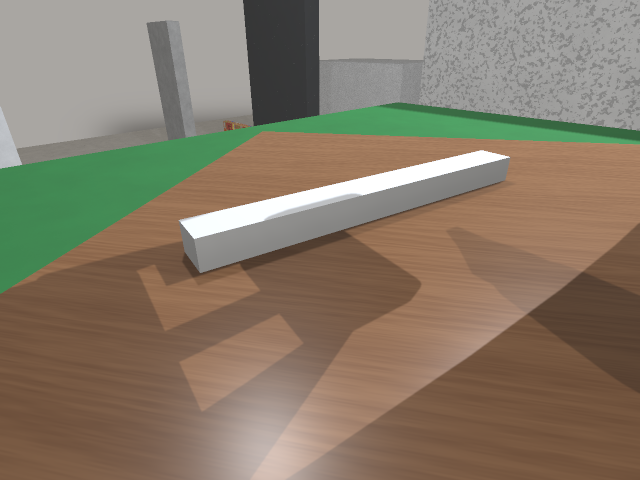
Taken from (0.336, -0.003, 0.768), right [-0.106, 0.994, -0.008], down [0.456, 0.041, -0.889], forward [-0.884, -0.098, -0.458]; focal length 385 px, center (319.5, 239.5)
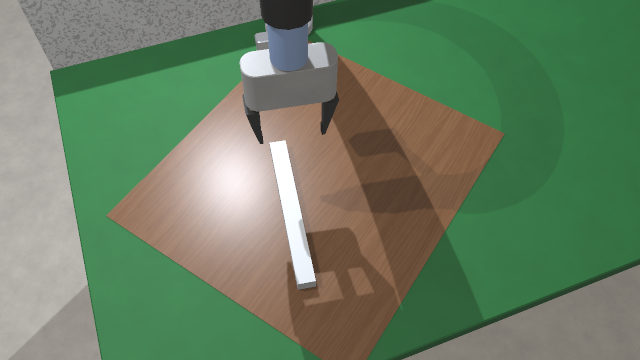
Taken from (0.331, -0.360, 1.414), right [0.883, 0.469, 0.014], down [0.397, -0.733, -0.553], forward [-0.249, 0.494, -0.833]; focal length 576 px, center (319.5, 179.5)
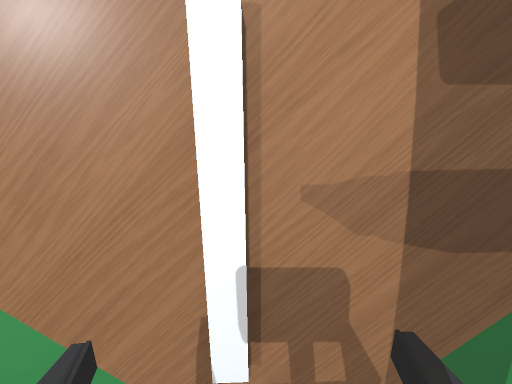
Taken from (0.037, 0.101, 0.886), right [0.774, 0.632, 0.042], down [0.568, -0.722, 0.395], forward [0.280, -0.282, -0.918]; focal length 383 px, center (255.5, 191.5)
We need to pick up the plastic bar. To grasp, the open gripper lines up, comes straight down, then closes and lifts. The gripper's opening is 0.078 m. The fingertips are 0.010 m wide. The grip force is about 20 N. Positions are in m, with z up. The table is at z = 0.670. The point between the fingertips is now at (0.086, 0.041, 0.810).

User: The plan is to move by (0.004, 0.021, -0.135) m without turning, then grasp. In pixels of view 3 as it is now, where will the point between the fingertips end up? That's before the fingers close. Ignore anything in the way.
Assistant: (269, 148)

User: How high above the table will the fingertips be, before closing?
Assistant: 0.005 m

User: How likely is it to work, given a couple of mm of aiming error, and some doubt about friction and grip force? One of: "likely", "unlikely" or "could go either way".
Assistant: could go either way
